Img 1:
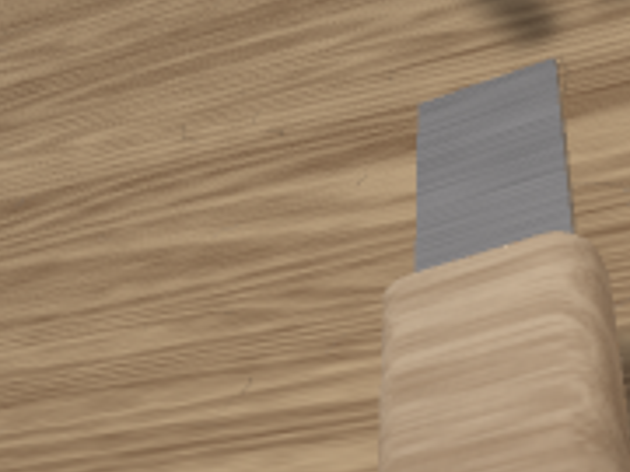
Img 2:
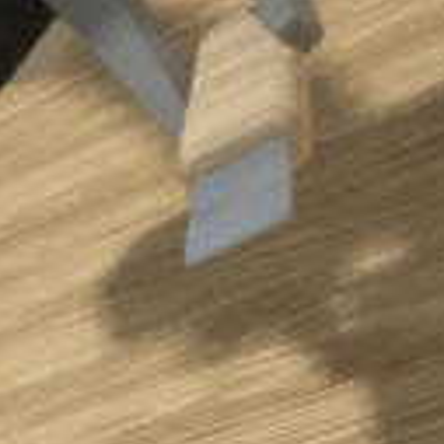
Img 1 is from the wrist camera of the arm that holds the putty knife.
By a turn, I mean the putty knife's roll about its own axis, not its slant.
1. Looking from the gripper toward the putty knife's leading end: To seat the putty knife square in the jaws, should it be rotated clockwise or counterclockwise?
clockwise
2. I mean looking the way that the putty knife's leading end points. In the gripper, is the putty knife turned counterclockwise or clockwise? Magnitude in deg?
counterclockwise, 21.0°
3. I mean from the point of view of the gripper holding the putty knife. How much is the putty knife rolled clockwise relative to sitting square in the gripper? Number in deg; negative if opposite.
-21.0
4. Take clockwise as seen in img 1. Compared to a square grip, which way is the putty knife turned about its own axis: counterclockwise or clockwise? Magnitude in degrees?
counterclockwise, 21.0°
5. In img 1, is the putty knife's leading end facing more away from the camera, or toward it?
away
